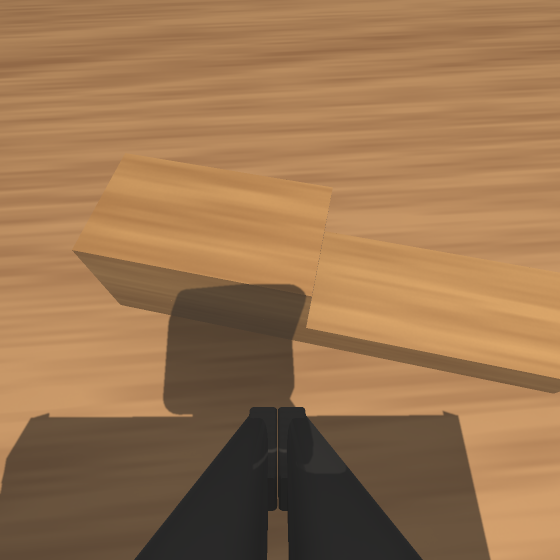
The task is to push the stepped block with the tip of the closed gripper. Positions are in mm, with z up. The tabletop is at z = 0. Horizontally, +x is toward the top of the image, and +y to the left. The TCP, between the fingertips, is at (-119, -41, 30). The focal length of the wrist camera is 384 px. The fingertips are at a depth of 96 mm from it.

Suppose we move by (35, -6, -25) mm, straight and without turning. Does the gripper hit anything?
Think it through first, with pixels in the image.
Path of the gripper's tip: (277, 421) to (293, 325)
Height above the table: 30 mm to 5 mm
After 34 mm, a finger hits the stepped block at (310, 329).
Answer: Yes.
